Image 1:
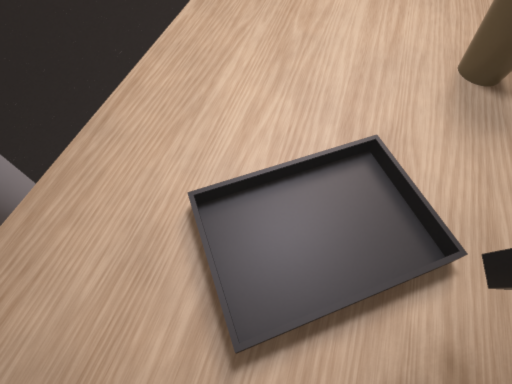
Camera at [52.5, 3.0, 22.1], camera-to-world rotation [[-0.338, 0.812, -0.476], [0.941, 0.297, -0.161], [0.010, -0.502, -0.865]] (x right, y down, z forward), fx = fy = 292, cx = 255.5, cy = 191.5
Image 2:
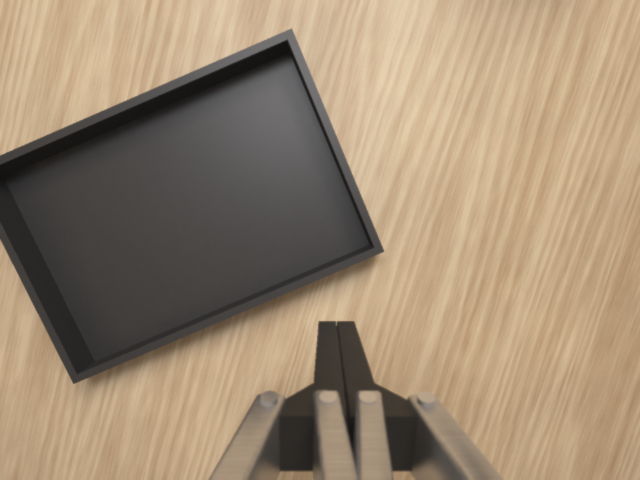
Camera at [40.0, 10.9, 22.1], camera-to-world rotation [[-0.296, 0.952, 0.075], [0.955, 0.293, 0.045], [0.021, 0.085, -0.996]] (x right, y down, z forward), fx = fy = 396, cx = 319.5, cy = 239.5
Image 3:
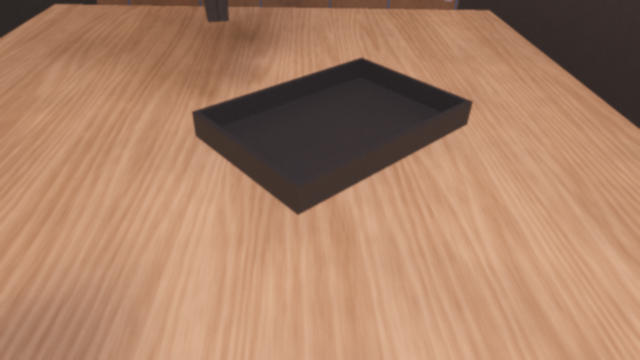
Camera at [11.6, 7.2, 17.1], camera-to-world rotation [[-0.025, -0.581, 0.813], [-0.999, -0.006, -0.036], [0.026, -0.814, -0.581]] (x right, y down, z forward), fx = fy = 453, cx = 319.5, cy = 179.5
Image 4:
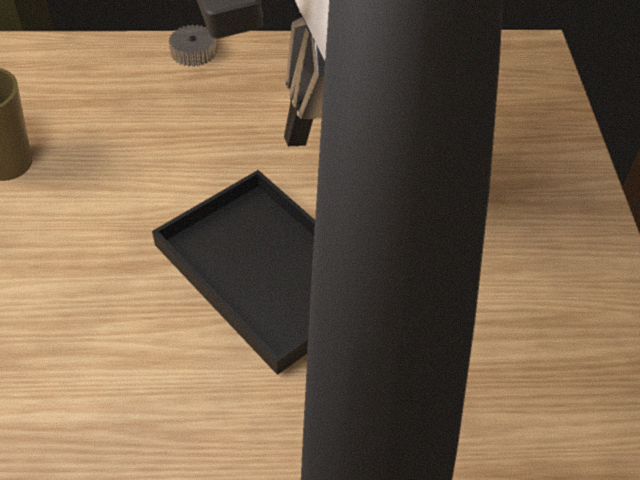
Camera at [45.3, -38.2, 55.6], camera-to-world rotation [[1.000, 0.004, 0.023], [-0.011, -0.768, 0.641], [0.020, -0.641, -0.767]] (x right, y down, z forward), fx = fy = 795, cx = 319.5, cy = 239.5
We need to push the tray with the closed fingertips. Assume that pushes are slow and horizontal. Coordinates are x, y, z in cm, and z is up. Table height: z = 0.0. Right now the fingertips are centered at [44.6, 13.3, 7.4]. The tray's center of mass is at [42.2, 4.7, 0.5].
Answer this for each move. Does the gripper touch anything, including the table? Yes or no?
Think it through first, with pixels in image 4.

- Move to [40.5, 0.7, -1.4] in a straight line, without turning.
Path of the gripper's tip: [294, 141] to [246, 317]
Height above the table: 7.4 cm to -1.4 cm
After 12.7 cm, a finger hits the tray at [265, 278].
Answer: Yes
